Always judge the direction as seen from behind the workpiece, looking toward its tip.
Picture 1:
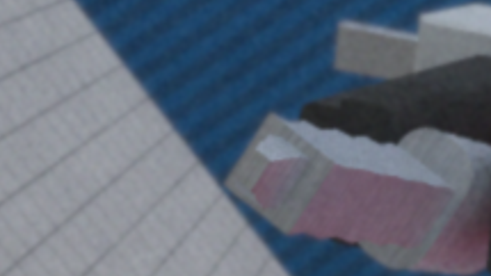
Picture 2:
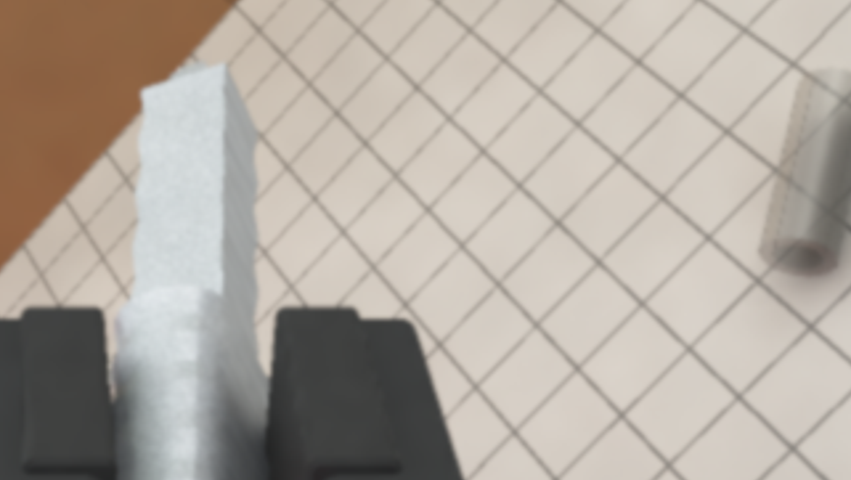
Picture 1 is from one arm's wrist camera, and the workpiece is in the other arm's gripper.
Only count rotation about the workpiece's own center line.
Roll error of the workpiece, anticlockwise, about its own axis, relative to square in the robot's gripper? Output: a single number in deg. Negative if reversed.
+25
